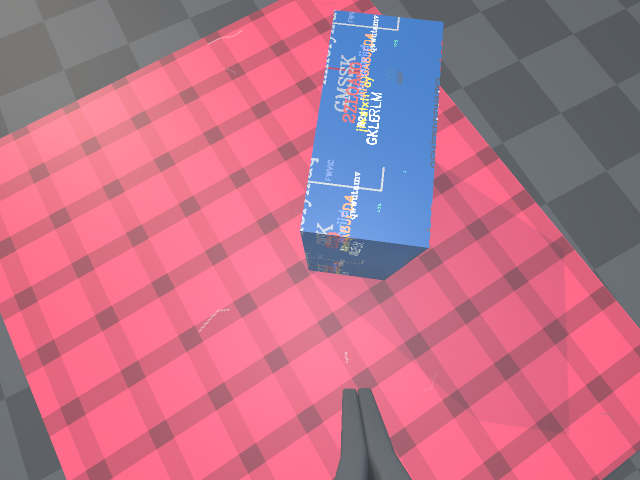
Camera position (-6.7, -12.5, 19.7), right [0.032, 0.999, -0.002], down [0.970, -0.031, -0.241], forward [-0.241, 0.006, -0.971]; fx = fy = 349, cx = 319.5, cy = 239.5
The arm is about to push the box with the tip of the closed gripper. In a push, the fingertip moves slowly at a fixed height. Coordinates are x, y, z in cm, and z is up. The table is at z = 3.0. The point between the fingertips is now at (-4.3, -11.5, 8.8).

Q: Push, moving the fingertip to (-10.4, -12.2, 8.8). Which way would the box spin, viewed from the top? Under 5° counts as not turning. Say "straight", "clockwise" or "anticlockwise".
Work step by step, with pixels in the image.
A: The push goes from (356, 411) to (325, 211).
In the image, it goes mostly up.
The center of mass is at (363, 168). Projected to the push's height, it's at (371, 140).
The push's line passes left of the center of mass.
Pushing up, left of the center of mass, turns it clockwise.
Answer: clockwise

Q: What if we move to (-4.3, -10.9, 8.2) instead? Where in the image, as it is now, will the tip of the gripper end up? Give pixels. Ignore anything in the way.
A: (376, 406)

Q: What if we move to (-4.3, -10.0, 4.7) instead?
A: (385, 386)

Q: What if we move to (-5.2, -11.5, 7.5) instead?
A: (351, 372)
